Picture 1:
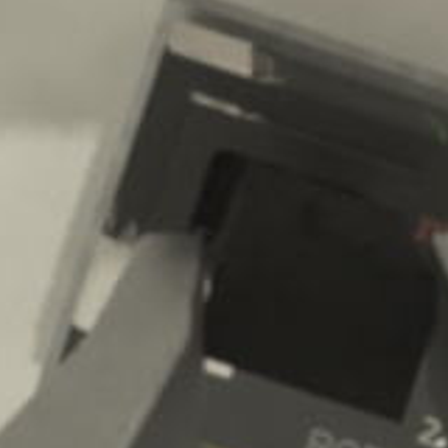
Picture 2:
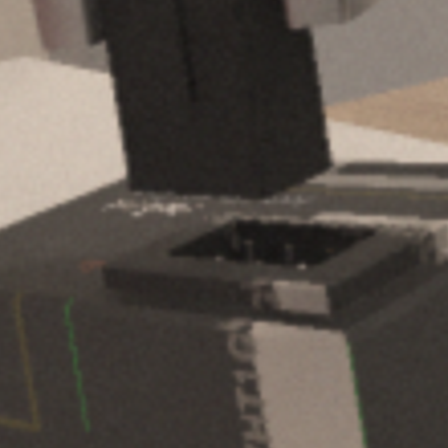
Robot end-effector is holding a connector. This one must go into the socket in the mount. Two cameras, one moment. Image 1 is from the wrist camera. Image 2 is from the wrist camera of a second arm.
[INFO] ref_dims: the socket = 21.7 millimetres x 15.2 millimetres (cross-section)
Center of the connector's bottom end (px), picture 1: (307,241)
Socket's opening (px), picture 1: (276,227)
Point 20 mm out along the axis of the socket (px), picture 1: (280,280)
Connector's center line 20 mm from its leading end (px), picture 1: (316,301)
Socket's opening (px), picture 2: (271,242)
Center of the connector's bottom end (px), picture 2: (229,180)
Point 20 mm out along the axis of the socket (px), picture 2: (244,77)
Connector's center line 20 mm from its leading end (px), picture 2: (203,15)
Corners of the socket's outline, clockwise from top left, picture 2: (160,254), (236,219), (385,229), (311,268)
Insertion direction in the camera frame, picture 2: [0.17, 0.98, 0.04]
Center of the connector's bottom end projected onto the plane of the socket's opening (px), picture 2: (240,244)
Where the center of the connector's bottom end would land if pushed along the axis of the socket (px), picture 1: (304,222)
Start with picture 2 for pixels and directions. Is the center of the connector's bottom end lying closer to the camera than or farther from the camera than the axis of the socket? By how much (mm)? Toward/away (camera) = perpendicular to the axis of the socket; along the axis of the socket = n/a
Farther, 1 mm
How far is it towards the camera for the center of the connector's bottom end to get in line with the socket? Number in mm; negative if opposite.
+1
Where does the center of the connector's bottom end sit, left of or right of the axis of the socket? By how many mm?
Left, 4 mm
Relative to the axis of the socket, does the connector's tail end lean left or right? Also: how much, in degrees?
0°
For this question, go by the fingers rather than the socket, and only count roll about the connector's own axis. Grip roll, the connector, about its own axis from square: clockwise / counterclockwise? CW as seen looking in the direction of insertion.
Clockwise
